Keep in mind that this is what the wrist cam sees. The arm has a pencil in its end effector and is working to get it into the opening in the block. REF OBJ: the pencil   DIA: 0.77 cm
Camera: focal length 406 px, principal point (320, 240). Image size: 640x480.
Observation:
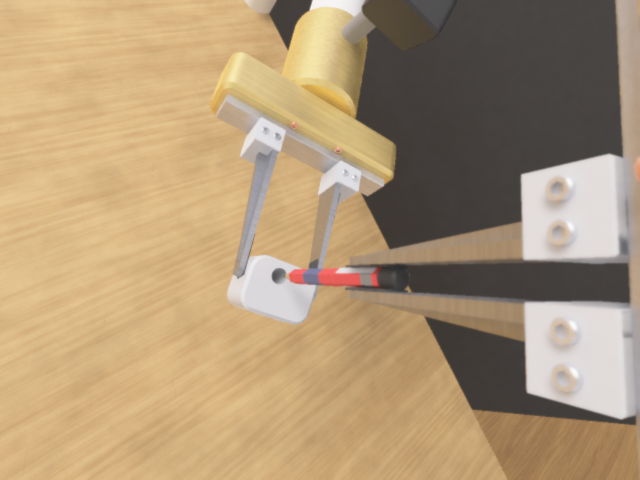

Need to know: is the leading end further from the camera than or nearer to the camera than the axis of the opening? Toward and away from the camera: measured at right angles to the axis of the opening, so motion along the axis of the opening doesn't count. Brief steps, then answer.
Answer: Leading end at (284, 276), opening at (279, 276)
Gap along the axis ≈ 3.9 mm
Pushed straight in, it lands at (281, 276)
Its miss has a component of 2.6 px further from the camera
Scale that way ≈ 1.72 px/mm
Offset = 2.6 / 1.72 = 1.5 mm
=> further
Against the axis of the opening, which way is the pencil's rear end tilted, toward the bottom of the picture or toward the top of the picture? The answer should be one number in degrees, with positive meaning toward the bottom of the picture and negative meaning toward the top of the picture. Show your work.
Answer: Leading end at (284, 276)
50 mm back along its center line: (331, 277)
If it were straight, that would be at (331, 277)
The difference has a component of 0.0 px toward the bottom of the picture
At about 2.38 px/mm, that's 0.0 / 2.38 = 0.0 mm
Its rear end leans asin(0.0 / 50) = 0° that way
=> 0
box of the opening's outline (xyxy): [271, 267, 287, 284]
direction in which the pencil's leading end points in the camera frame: [-0.47, 0.07, 0.88]
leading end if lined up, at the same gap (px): (282, 276)
